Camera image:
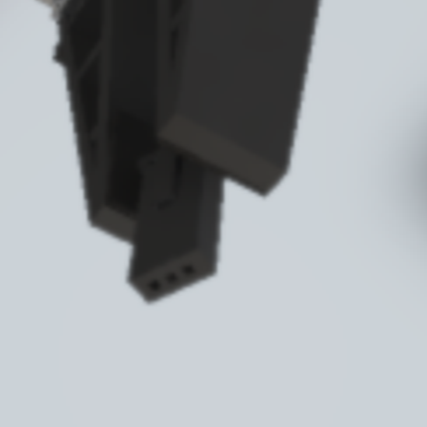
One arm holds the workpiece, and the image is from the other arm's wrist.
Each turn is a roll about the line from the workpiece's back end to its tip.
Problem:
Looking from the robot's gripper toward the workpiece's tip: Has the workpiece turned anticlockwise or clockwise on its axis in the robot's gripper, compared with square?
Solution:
anticlockwise
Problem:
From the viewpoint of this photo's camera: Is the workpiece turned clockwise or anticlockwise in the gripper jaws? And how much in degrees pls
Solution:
23° clockwise
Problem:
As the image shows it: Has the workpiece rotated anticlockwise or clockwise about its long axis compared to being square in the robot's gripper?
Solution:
clockwise
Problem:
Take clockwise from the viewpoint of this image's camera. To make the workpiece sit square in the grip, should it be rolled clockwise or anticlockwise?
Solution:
anticlockwise
